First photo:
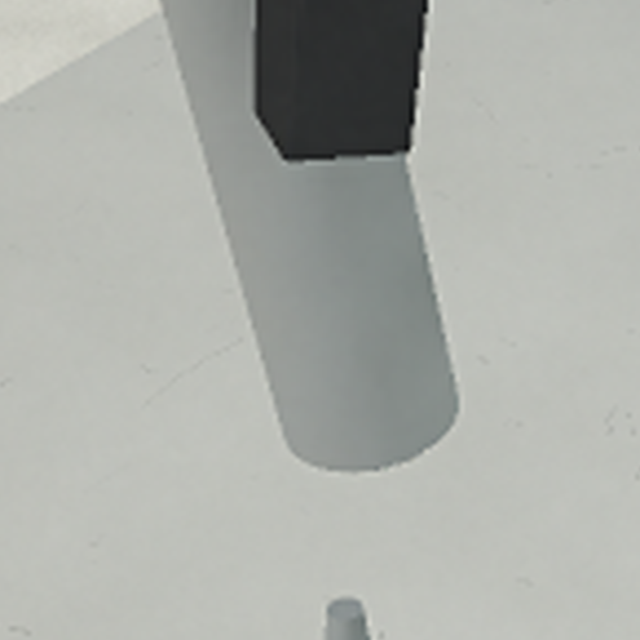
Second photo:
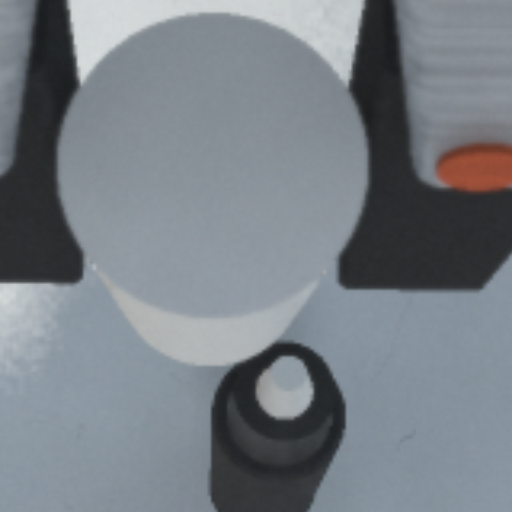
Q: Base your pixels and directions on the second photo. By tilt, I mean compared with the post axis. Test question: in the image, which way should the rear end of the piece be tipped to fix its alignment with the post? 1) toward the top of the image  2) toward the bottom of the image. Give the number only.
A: 1

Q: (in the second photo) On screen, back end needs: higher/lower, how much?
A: Higher, 9°

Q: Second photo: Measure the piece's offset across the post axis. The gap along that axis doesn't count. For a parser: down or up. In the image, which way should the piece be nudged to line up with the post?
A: down

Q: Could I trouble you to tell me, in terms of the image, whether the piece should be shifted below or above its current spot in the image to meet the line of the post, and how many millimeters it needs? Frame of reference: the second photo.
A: Below, 6.0 mm

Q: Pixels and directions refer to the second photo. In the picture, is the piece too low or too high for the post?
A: It's too high in the picture.

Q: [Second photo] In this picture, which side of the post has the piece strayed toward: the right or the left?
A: It has strayed toward the left.

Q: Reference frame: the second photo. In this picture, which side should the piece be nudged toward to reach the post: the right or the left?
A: It should be nudged toward the right.

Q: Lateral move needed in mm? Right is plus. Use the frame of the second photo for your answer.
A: 7.3 mm
